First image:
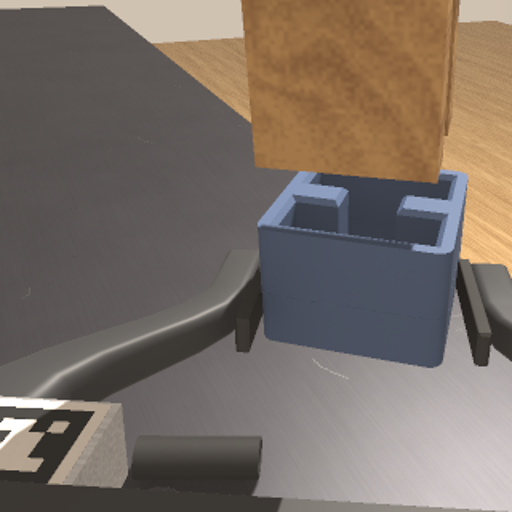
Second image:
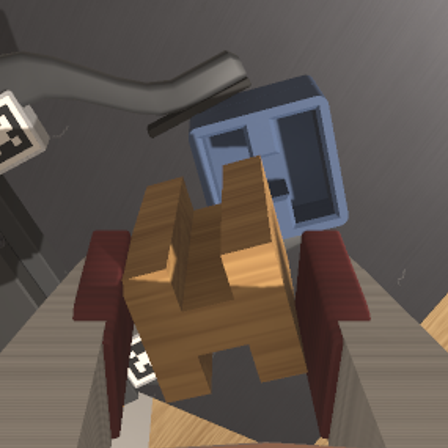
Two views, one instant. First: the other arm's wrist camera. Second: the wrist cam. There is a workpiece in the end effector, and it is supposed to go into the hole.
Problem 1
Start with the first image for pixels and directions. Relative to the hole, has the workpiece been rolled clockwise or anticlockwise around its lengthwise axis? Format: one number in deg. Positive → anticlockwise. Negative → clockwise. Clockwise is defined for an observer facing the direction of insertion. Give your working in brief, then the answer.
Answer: Across its tip, its midline runs from (283, 134) to (445, 146)
Matched to the hole, that would run from (284, 133) to (445, 147)
So it's rolled about 2° anticlockwise
So: 2

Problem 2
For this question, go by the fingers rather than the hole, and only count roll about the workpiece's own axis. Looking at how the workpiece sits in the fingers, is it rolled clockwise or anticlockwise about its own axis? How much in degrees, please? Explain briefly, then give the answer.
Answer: Across its tip, its midline runs from (283, 134) to (445, 146)
Square in the fingers, that would run from (294, 125) to (439, 156)
So it's rolled about 17° anticlockwise
So: 17° anticlockwise

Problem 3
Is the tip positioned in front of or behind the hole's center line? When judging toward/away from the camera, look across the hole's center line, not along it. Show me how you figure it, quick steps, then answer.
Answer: The first image: tip at (362, 140), hole at (371, 197)
The second image: tip at (218, 223), hole at (270, 178)
Let g be the gap along the axis, d the offset away from the first image's camera, and s the offset to the right in the first image
s ≈ -1.8 mm
In the first image it looks 9.1 mm out along the axis: 0.9 g + 0.44 d = 9.1
In the second image it looks -13.9 mm across the axis (right is positive): 0.98 d + 0.2 s = -13.9
Solving: g = 16.9 mm, d = -13.8 mm
So: In front
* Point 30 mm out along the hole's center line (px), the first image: (376, 40)
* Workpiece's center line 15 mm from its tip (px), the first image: (362, 46)
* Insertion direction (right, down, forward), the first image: [-0.02, 0.90, 0.44]
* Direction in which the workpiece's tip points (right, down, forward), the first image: [0.00, 0.89, 0.45]
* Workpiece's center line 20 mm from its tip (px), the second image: (217, 261)
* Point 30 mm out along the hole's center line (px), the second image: (282, 227)
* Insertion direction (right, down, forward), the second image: [0.02, -0.48, 0.88]
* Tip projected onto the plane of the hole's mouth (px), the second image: (217, 196)
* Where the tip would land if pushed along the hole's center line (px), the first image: (360, 233)
